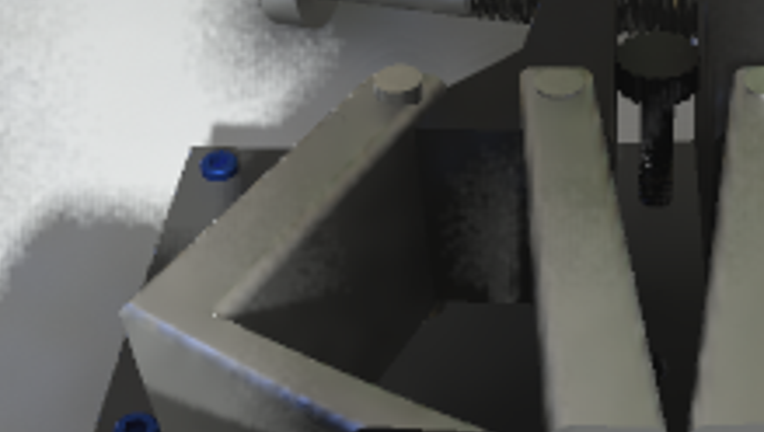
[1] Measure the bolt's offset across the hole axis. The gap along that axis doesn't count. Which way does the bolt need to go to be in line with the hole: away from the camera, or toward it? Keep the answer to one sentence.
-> It needs to go toward the camera.
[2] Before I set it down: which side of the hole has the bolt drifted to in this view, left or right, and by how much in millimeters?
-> Right, 1.3 millimeters
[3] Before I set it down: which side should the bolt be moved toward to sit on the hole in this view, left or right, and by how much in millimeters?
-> Left, 1.3 millimeters
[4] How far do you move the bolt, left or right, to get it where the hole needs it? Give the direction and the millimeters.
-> 1.3 mm left
